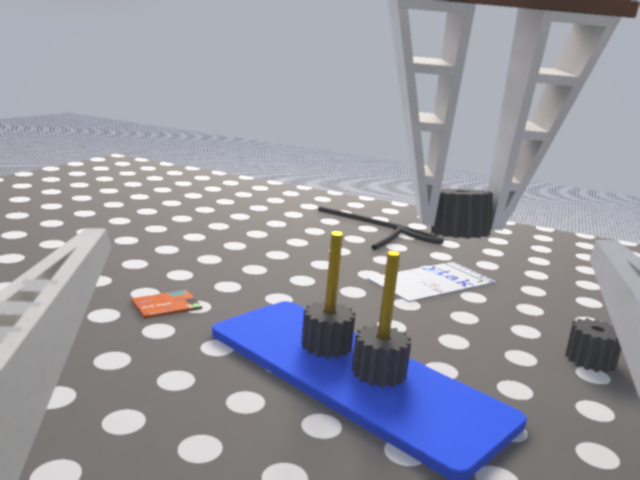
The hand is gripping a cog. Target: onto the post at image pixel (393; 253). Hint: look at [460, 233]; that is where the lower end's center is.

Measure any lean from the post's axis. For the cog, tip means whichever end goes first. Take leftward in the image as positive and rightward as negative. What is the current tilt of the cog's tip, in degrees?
-5°
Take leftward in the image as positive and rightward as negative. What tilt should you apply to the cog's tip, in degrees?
5°
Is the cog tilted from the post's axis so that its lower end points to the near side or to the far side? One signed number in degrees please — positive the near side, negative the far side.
7
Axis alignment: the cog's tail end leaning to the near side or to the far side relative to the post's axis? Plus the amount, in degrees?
far side, 7°
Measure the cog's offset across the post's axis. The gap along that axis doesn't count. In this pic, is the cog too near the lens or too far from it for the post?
Too far
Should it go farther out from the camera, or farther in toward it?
Farther in toward the camera, 12 mm.
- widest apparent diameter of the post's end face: 11 px
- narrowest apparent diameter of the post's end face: 3 px
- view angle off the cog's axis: 81°
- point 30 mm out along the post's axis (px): [402, 183]
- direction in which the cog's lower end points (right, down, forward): [-0.01, 0.98, 0.18]
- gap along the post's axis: 9 mm
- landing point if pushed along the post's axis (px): [457, 253]
